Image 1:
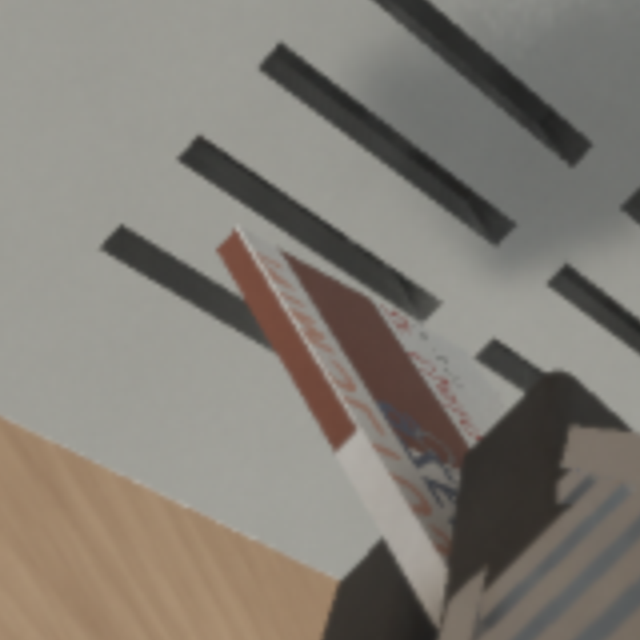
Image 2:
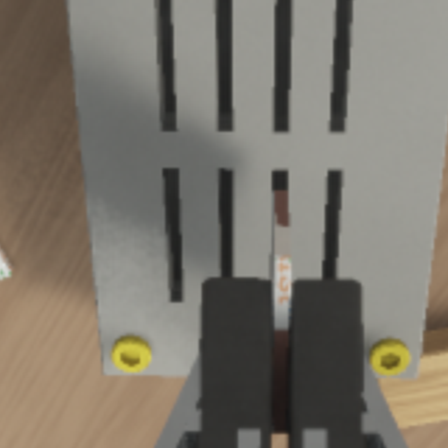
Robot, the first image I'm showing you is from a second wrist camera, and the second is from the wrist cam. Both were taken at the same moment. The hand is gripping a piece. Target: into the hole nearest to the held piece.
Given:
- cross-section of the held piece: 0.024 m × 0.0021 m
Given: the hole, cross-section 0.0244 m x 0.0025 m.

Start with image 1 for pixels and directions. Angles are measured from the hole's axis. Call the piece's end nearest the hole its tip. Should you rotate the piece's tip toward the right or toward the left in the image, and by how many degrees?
Toward the right, 5.5°
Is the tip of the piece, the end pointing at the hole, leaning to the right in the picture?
No
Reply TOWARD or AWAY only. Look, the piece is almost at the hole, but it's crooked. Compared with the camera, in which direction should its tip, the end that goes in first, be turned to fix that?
AWAY
